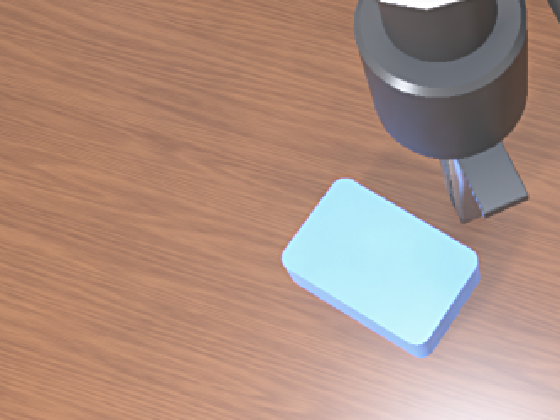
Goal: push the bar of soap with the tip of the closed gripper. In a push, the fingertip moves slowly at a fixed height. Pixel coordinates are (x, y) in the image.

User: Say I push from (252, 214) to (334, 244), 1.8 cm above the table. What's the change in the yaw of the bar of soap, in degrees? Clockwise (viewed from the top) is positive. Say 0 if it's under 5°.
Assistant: 0
